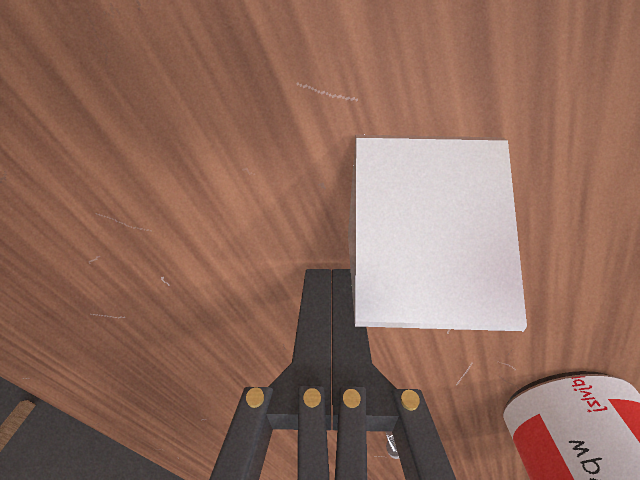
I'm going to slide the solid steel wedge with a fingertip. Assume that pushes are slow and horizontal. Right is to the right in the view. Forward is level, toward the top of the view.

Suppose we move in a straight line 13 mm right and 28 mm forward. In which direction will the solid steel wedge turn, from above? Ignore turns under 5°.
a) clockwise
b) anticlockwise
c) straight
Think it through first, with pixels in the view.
The push goes from [331, 280] to [372, 219].
In the view, it goes mostly up.
The center of mass is at [424, 229]. Projected to the push's height, it's at [416, 213].
The push's line passes left of the center of mass.
Pushing up, left of the center of mass, turns it clockwise.
Answer: a

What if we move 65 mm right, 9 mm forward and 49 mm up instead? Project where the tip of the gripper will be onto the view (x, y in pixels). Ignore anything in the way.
[604, 399]
